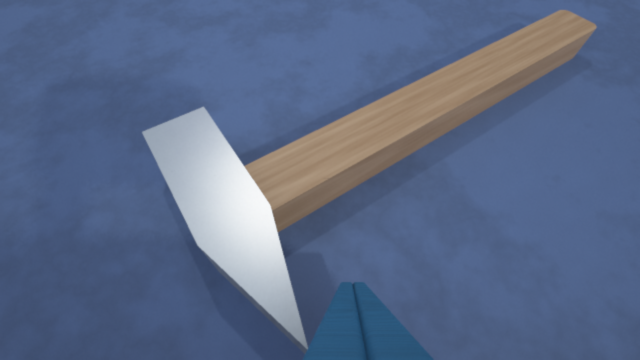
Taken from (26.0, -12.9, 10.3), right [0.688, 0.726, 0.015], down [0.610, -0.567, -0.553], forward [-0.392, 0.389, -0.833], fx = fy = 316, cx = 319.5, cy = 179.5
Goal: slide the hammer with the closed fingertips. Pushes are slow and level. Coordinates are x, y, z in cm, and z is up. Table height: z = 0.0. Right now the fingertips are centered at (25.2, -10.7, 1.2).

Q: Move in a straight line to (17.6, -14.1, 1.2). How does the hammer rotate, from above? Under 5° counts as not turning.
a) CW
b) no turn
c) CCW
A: a

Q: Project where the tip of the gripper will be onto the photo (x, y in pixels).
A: (114, 196)

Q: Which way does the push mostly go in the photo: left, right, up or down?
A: left

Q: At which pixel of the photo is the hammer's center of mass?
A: (259, 189)
